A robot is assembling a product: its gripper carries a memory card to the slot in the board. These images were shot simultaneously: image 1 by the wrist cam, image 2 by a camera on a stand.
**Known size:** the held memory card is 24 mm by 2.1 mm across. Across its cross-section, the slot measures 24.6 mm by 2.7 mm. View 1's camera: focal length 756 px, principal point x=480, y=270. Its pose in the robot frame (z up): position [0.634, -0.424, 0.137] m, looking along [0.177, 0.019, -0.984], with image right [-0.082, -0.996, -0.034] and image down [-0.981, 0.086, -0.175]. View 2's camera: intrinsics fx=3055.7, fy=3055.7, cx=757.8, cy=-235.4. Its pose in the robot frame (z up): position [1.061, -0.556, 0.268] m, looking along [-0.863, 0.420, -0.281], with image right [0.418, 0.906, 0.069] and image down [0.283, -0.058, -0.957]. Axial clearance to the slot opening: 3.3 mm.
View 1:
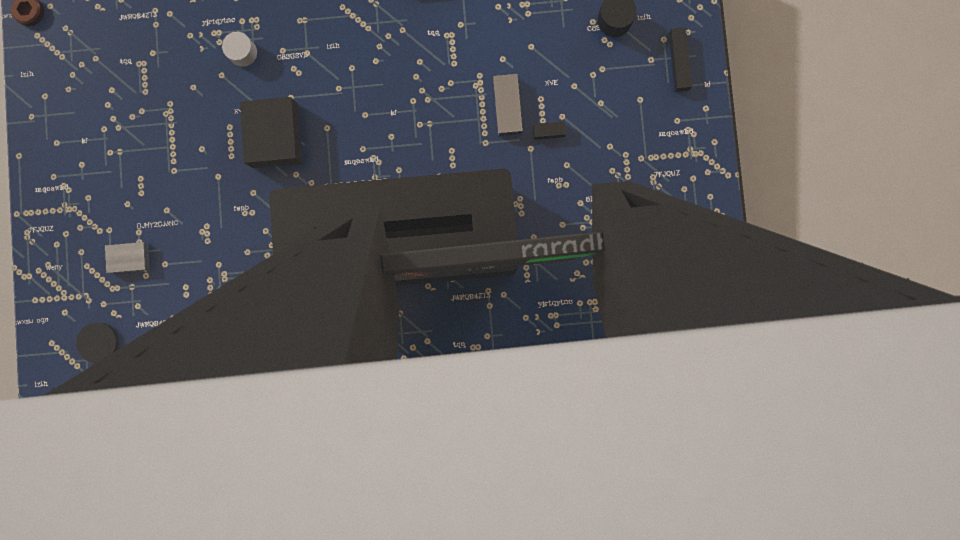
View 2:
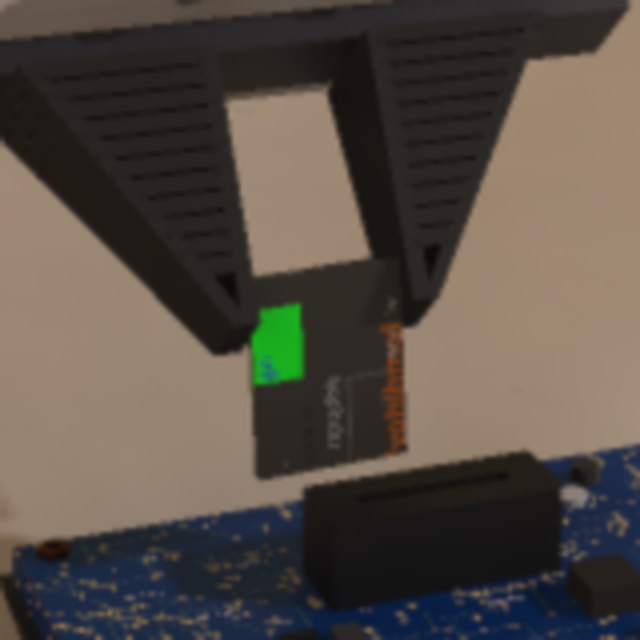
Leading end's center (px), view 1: x=488, y=261
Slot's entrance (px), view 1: x=393, y=229
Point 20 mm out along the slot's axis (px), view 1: x=371, y=210
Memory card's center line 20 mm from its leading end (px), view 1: x=490, y=256
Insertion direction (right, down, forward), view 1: [0.02, 0.07, 1.00]
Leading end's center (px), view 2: x=331, y=465
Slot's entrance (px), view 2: x=433, y=487
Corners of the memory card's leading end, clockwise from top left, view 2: x=254, y=477, x=402, y=449, x=407, y=453, x=258, y=482
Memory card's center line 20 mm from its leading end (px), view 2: x=326, y=341
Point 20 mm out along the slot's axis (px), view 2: x=433, y=365
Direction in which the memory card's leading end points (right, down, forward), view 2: [0.02, 0.99, 0.15]
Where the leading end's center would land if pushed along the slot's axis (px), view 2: x=331, y=485
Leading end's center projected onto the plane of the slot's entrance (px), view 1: x=488, y=263
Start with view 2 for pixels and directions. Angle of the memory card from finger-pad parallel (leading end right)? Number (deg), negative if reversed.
1
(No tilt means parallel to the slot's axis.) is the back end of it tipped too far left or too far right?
left
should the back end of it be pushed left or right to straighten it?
right
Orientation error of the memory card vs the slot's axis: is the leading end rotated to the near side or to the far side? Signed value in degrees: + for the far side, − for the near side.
-2
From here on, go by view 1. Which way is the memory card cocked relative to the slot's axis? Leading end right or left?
Left
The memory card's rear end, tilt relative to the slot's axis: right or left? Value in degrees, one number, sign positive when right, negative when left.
2
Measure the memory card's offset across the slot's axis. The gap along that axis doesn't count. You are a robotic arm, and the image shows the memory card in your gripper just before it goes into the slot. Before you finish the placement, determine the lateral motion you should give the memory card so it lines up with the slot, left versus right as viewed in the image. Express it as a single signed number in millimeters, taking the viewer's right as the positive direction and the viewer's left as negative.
-15 mm
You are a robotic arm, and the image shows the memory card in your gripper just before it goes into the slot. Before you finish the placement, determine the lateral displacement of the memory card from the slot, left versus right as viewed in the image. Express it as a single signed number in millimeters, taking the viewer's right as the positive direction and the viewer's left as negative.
+15 mm
